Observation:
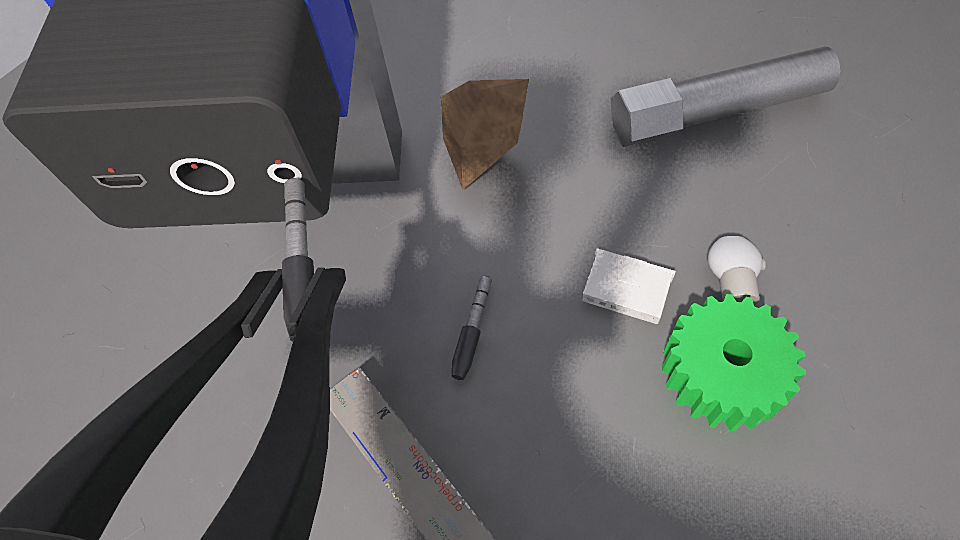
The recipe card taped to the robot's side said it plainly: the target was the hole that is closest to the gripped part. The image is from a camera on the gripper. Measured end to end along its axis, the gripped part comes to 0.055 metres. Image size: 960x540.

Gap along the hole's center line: 2.5 mm
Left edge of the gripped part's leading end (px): [287, 181]
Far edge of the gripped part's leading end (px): [293, 185]
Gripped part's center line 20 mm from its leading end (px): [296, 234]
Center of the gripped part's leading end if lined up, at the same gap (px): [283, 179]
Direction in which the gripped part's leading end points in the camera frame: [-0.16, -0.89, 0.43]
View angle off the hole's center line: 54.2°
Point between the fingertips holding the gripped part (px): [302, 273]
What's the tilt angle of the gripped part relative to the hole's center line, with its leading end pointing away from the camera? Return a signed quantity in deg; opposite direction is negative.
-0.2
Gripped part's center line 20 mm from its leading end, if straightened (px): [286, 233]
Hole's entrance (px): [284, 173]
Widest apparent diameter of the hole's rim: 21 px
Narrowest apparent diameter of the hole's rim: 12 px
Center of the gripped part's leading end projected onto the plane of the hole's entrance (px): [295, 175]
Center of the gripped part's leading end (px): [294, 181]
